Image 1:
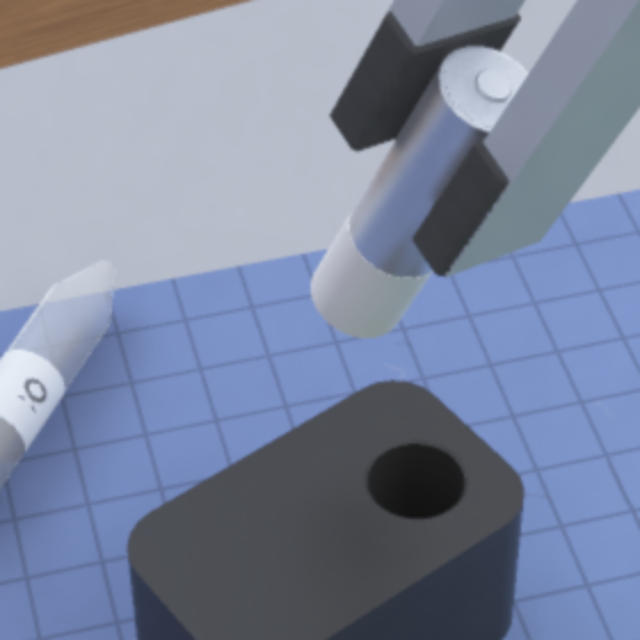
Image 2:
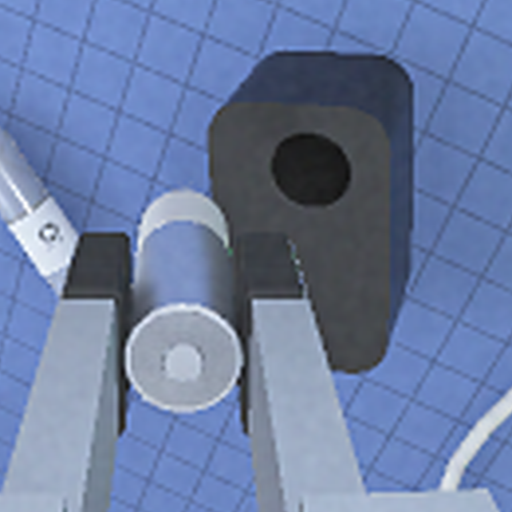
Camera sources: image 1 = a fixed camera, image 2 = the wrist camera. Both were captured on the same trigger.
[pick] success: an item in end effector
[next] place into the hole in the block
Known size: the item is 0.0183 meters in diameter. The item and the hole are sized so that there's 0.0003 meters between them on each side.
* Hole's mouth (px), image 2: x=310, y=172
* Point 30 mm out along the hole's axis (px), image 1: x=420, y=374
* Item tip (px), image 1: x=356, y=297
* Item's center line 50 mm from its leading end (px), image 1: x=456, y=142
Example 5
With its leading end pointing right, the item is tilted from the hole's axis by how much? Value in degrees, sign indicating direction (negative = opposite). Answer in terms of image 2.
-19
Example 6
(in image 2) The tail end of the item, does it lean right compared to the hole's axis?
Yes
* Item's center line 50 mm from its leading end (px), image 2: x=183, y=323
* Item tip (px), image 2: x=183, y=231
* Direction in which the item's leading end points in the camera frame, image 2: [0.00, -0.30, 0.95]
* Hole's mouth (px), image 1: x=416, y=478
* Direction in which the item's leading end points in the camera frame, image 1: [-0.32, 0.54, 0.78]
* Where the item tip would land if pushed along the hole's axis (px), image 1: x=355, y=419
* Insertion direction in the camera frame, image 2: [0.33, -0.45, 0.83]
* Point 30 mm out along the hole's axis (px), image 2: x=277, y=230
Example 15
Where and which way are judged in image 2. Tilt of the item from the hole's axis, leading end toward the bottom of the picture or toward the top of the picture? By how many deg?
Down, 11°
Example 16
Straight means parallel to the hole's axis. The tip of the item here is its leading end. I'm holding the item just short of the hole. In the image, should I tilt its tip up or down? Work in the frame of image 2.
Up
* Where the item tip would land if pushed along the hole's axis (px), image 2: x=230, y=166
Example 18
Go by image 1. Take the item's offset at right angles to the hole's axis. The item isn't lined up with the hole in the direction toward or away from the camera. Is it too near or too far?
Too far
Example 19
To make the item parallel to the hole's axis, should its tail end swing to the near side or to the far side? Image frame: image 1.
Far side
